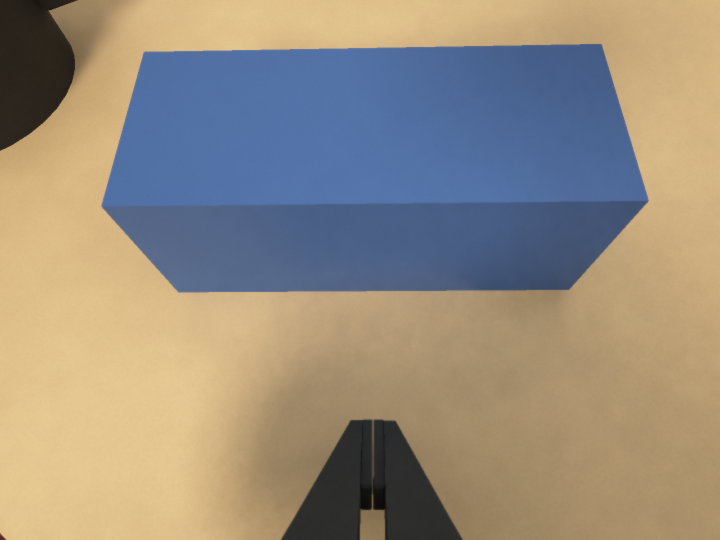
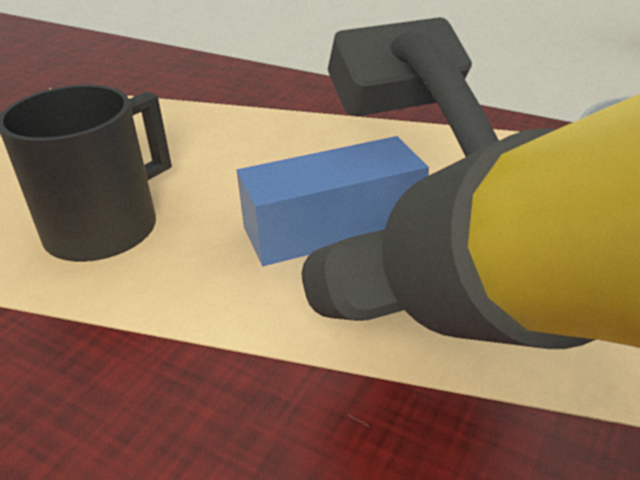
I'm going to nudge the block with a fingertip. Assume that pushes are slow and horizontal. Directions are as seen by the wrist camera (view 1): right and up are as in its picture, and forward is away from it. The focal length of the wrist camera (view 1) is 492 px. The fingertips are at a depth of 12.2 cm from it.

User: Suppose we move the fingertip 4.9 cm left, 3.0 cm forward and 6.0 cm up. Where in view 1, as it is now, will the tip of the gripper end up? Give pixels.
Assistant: [213, 203]

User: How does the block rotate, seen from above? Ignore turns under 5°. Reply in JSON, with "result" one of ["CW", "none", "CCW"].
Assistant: {"result": "CW"}

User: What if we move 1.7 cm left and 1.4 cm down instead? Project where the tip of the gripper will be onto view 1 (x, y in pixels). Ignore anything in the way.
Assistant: [305, 485]
